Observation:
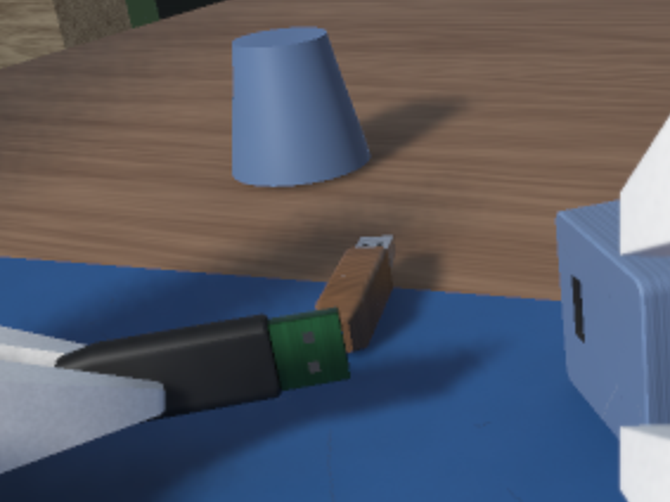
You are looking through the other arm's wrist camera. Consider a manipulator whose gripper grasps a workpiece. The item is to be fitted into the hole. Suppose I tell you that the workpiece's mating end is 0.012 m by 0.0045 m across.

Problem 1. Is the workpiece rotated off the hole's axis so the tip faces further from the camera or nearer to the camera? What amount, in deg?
6.7° nearer
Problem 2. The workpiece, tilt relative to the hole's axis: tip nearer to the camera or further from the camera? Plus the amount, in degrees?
6.7° nearer
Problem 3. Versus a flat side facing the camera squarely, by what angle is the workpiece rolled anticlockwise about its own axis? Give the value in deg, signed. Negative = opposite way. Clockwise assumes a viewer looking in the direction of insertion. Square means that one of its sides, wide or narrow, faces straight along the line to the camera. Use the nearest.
-16.3
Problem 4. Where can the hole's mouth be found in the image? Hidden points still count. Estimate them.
[578, 309]
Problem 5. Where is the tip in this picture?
[344, 342]
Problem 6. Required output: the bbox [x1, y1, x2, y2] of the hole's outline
[571, 273, 584, 344]
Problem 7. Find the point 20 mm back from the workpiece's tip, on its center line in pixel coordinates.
[226, 363]
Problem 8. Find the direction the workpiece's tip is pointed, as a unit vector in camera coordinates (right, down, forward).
[0.97, -0.18, 0.15]
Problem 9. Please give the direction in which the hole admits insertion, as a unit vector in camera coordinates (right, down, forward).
[0.94, -0.21, 0.27]
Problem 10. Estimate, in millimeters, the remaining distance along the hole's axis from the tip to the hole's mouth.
41 mm
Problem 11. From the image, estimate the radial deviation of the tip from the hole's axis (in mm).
4
